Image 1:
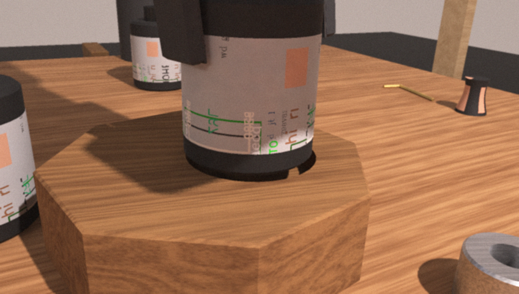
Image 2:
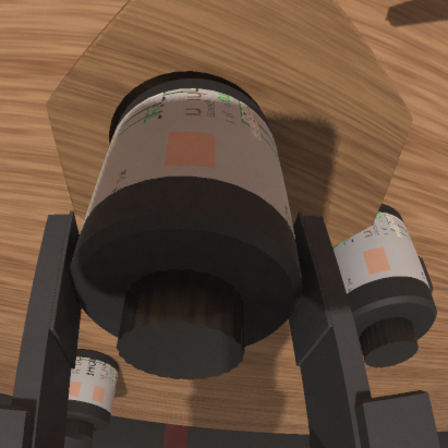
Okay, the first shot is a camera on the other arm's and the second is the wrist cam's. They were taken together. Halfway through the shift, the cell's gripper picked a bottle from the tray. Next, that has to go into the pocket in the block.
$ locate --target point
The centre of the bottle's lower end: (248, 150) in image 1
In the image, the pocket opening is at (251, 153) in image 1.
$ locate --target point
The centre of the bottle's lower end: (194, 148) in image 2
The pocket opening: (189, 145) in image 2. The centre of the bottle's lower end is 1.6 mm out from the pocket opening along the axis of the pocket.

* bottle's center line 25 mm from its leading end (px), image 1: (249, 91)
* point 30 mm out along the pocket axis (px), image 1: (253, 82)
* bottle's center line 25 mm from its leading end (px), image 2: (191, 197)
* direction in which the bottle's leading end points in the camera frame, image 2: [0.10, -0.77, 0.64]
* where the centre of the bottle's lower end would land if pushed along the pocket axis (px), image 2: (194, 145)
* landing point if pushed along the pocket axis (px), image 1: (247, 154)

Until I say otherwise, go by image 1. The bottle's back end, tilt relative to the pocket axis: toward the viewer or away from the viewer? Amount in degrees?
0.0°

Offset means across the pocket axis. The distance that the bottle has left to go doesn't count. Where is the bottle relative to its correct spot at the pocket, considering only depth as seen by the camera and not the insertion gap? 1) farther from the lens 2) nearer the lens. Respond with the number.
2

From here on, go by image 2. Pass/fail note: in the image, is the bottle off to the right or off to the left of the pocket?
Off to the right

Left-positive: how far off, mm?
-1.7 mm
